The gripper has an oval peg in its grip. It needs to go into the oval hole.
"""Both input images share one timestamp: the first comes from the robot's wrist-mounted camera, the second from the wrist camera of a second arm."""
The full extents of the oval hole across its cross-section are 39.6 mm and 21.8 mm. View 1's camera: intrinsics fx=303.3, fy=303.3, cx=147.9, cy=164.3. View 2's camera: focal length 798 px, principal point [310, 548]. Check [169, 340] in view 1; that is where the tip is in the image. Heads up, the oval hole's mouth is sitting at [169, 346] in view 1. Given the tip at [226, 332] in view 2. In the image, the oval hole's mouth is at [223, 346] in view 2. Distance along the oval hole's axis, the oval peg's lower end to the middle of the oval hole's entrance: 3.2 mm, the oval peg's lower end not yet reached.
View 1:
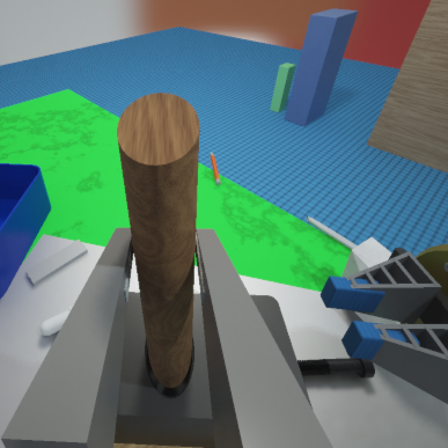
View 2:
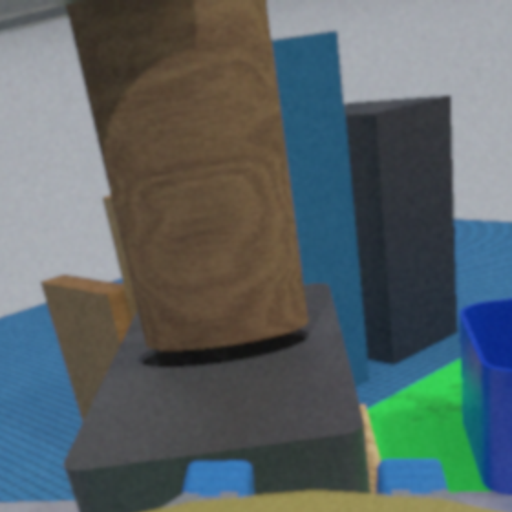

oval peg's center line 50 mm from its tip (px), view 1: [166, 277]
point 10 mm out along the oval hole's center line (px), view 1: [169, 336]
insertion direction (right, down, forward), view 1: [0.03, 0.82, 0.58]
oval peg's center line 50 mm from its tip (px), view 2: [182, 90]
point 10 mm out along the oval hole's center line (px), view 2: [215, 304]
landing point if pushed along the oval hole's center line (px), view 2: [229, 345]
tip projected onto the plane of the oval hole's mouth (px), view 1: [169, 343]
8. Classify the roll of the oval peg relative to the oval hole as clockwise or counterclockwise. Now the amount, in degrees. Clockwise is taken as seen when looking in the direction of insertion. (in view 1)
0°
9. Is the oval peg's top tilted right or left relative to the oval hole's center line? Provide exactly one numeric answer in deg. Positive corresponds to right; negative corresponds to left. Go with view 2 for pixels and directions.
0
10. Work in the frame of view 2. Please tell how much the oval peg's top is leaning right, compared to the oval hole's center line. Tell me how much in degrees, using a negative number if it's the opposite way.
0
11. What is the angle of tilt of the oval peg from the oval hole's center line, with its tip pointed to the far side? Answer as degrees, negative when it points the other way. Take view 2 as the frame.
-2
